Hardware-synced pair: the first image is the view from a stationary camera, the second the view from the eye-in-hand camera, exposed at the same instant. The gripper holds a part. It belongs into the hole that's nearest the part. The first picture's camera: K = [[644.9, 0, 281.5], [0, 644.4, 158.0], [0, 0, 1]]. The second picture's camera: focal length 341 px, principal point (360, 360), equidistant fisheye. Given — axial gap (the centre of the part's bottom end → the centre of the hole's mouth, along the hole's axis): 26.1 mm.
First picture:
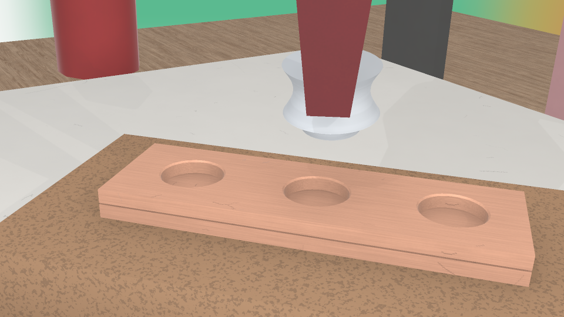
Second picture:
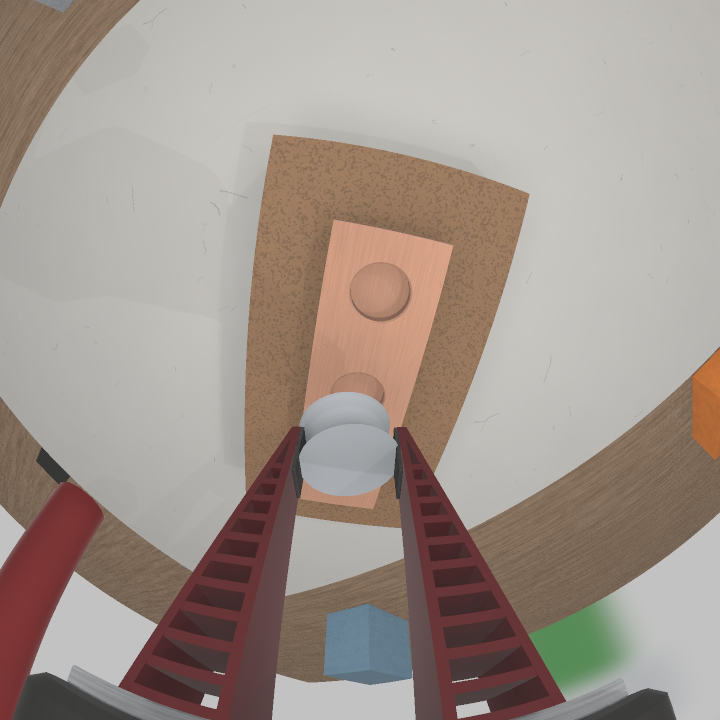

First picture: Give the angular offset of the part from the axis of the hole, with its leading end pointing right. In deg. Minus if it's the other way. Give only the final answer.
2

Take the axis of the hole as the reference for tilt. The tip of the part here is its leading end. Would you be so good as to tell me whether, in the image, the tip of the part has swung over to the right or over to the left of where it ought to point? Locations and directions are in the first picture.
It has swung 2° over to the right.

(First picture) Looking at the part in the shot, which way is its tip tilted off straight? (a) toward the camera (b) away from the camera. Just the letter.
b

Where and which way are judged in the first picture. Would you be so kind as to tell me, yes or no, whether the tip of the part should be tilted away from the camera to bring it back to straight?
No

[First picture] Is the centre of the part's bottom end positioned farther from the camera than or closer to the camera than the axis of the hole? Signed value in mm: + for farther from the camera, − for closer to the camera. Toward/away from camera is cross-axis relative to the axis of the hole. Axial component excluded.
6.0

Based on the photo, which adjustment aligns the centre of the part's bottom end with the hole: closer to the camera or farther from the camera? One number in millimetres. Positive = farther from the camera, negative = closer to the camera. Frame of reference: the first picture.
-6.0

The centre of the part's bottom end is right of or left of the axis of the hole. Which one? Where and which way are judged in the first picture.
right
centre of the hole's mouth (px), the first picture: (316, 190)
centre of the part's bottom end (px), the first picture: (330, 126)
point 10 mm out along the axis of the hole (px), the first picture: (317, 168)
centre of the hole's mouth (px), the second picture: (357, 397)
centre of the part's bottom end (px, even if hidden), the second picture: (343, 420)
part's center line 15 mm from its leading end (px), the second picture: (346, 443)
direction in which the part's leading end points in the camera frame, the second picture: [-0.13, -0.46, 0.88]
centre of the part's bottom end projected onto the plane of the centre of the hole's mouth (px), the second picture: (345, 389)
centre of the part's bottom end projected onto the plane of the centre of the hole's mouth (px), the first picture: (327, 184)

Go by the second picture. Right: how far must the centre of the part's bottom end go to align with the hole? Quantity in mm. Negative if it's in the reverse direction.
6.1
